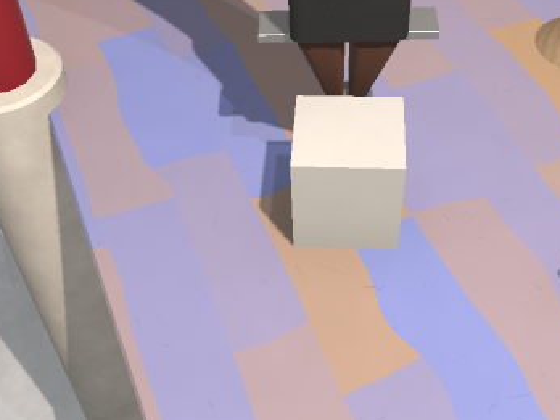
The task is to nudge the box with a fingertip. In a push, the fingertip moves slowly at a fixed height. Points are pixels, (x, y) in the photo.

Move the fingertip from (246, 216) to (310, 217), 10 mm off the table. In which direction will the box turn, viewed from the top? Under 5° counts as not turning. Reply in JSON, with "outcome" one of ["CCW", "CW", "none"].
{"outcome": "CCW"}
